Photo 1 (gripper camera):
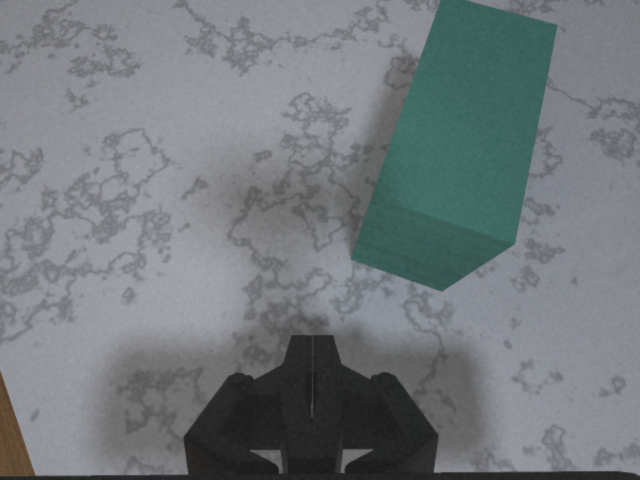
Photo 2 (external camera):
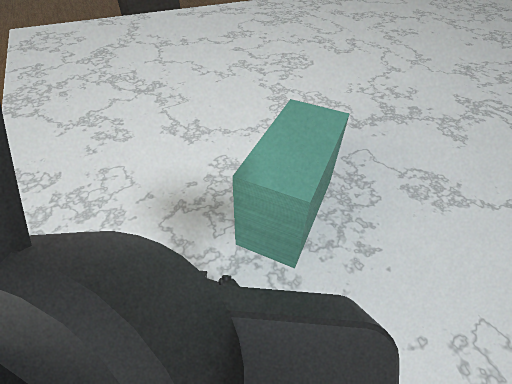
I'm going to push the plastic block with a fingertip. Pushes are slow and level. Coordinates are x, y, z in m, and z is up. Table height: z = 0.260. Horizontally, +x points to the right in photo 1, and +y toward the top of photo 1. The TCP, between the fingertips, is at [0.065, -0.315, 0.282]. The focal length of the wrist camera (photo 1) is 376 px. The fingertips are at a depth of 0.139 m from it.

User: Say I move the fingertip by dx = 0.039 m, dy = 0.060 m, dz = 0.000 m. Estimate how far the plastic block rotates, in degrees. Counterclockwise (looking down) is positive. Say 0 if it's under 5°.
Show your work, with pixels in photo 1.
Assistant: The push goes from [312, 358] to [404, 211].
In photo 1, it goes mostly up.
The center of mass is at [442, 155]. Projected to the push's height, it's at [434, 169].
The push's line passes through the center of mass.
Pushing up, through the center of mass, slides it with almost no turn.
Answer: 0

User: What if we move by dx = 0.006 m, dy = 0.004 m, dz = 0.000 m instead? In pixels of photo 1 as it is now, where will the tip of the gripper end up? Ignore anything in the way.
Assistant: [328, 347]
